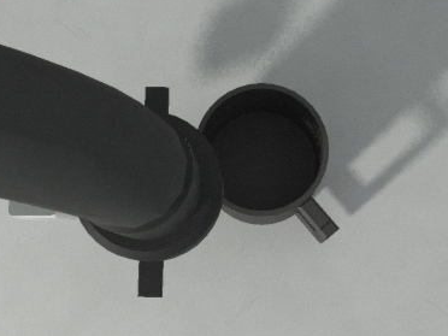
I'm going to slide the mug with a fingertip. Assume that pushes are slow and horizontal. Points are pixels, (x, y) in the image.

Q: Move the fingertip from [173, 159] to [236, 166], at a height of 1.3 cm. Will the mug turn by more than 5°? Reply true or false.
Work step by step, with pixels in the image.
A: In the image, it goes mostly right.
The center of mass is at [266, 165].
The push's line passes through the center of mass.
Pushing right, through the center of mass, slides it with almost no turn.
Answer: false
